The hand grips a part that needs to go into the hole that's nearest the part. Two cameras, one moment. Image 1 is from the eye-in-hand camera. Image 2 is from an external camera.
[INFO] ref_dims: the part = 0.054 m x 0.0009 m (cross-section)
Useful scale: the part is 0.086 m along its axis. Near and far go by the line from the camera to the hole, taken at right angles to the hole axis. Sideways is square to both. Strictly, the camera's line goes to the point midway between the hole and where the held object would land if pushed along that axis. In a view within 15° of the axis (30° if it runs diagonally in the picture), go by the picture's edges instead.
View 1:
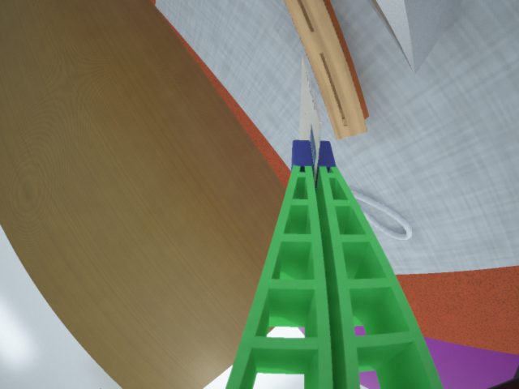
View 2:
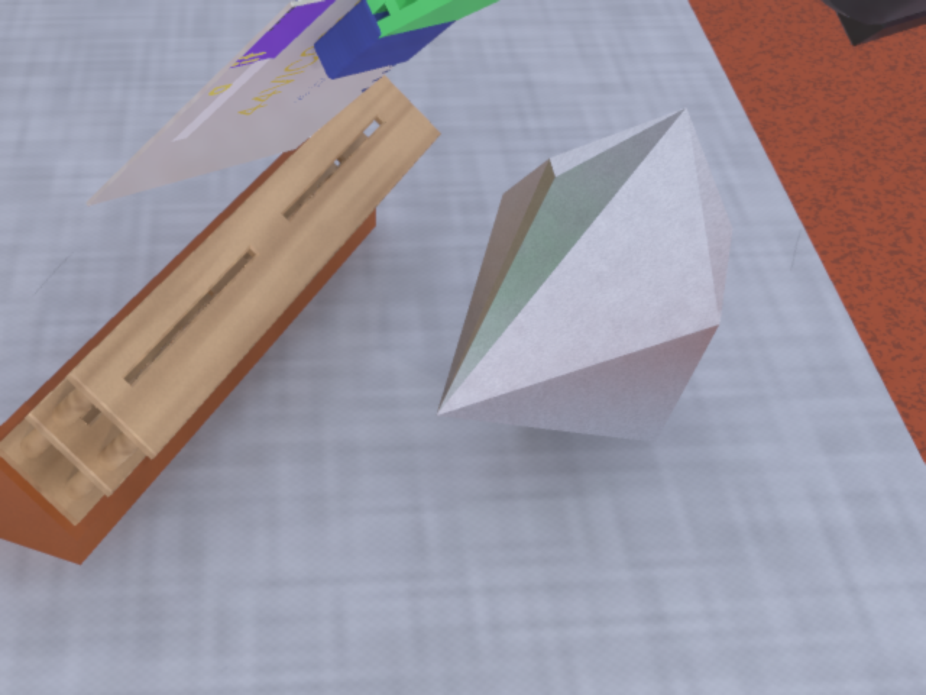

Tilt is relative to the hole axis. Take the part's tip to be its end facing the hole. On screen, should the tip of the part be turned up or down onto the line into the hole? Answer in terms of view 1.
down
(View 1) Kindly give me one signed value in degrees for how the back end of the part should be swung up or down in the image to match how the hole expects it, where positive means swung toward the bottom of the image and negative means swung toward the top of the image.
-9°
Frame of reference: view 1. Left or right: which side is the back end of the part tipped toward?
Right
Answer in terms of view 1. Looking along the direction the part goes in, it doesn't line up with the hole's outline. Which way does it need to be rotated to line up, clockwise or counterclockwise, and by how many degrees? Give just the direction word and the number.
counterclockwise 22
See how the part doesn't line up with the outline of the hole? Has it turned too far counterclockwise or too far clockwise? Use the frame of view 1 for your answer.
clockwise
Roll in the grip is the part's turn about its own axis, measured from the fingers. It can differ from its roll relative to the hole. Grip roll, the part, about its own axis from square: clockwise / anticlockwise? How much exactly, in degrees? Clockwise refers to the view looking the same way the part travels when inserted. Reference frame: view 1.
0 deg
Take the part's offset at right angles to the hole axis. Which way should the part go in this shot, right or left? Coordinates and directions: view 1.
It should go right.
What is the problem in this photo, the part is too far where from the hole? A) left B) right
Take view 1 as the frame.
A
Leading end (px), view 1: (301, 97)
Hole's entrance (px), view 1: (334, 90)
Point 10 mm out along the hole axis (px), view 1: (334, 93)
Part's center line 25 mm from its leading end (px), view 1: (304, 115)
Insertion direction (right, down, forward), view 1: [0.20, -0.53, 0.82]
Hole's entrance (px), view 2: (195, 311)
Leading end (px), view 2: (195, 174)
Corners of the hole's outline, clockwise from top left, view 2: (250, 248), (256, 253), (132, 382), (126, 376)
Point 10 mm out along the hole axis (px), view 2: (218, 289)
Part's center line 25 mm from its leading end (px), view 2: (249, 126)
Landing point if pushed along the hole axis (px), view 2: (142, 230)
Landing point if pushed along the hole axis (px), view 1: (303, 90)
